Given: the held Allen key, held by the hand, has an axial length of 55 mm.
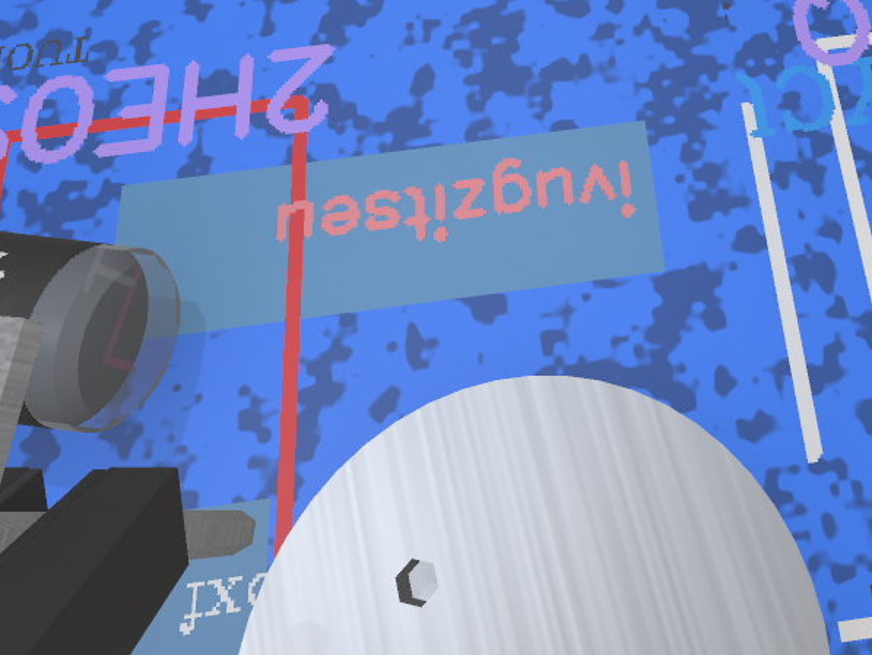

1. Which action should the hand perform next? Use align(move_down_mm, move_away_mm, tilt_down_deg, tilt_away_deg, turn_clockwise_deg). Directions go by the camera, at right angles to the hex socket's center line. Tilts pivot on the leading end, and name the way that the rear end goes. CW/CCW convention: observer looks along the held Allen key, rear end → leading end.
align(9.2, -22.3, 0, 0, -18)
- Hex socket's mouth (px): [416, 582]
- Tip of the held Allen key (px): [237, 532]
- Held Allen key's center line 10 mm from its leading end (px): [200, 534]
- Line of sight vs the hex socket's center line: 15.0 degrees
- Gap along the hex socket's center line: 5.9 mm
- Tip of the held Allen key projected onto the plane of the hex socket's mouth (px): [256, 531]
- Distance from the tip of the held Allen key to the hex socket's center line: 24.1 mm
